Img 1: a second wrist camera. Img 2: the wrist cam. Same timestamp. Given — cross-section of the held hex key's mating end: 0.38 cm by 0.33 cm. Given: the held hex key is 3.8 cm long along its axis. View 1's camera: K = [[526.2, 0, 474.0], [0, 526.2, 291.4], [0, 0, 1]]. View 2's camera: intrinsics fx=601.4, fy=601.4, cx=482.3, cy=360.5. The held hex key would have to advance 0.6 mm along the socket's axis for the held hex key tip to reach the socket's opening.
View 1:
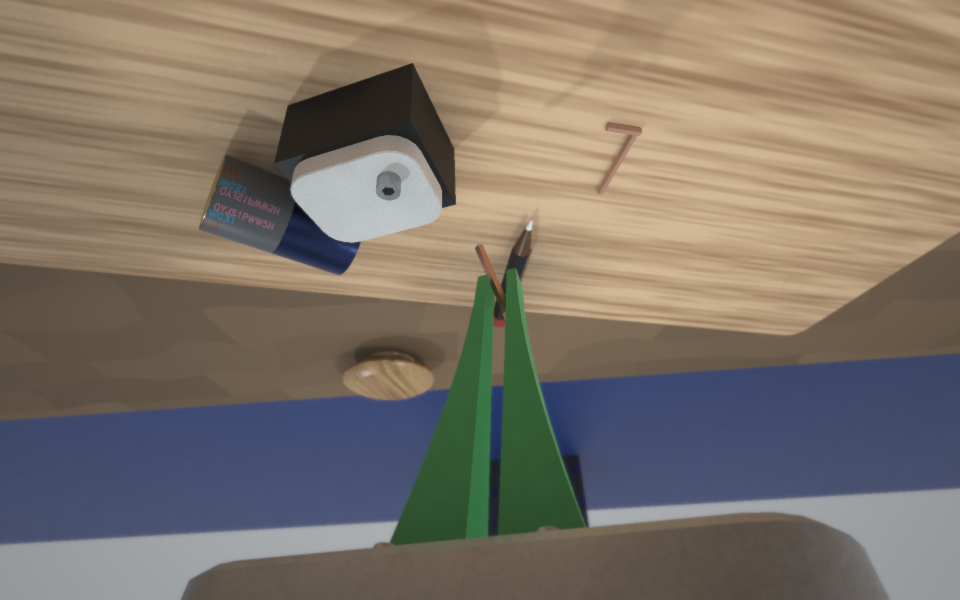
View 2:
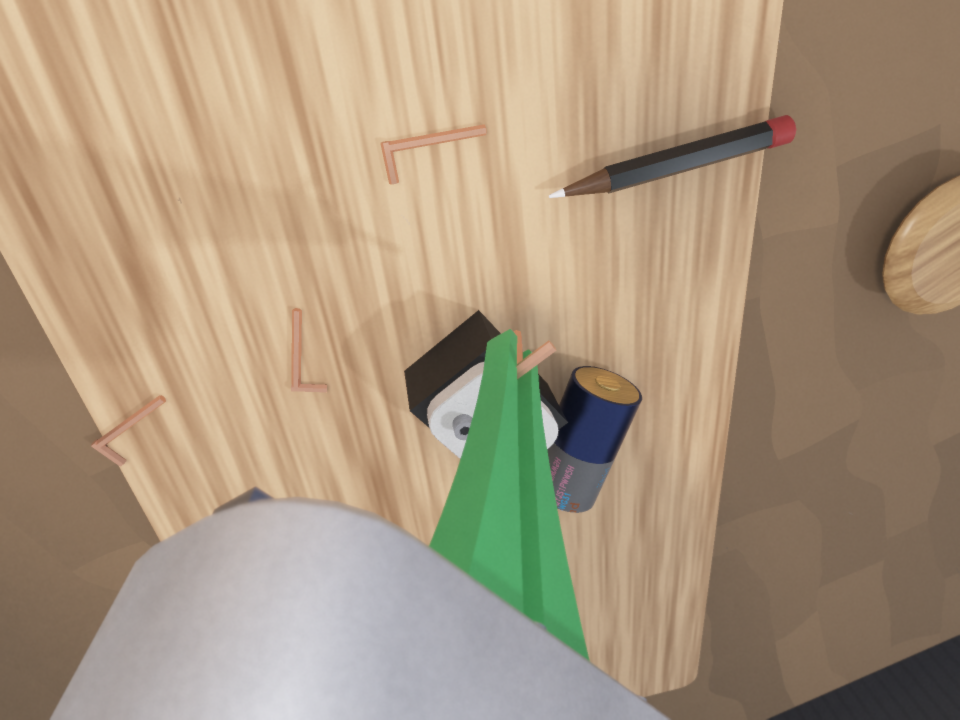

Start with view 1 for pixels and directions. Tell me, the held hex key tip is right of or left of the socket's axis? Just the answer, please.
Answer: right
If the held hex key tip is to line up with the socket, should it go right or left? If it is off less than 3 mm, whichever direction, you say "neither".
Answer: left
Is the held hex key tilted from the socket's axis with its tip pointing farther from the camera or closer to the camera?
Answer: farther
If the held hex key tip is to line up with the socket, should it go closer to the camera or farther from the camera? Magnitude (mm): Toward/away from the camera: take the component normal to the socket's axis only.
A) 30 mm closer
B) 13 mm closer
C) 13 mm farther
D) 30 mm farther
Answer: A
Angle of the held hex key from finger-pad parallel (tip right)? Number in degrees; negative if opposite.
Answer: -16
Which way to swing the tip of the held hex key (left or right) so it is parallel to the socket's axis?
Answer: right
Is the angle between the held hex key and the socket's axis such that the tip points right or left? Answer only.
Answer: left
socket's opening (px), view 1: [388, 191]
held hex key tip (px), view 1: [479, 247]
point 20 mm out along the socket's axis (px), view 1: [385, 238]
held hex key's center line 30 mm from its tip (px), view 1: [503, 303]
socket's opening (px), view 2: [465, 431]
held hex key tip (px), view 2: [516, 334]
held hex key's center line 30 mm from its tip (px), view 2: [517, 363]
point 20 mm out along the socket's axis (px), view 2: [473, 464]
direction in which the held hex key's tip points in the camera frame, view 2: [0.04, -0.33, 0.94]
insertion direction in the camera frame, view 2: [-0.18, -0.49, 0.85]
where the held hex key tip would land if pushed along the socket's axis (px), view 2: [516, 333]
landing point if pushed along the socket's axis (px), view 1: [479, 246]
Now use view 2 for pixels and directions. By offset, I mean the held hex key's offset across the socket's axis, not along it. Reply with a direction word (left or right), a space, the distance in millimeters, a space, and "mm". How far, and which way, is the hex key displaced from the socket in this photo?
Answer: right 30 mm
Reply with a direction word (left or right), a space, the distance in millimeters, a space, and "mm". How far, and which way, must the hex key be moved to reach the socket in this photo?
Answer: left 30 mm
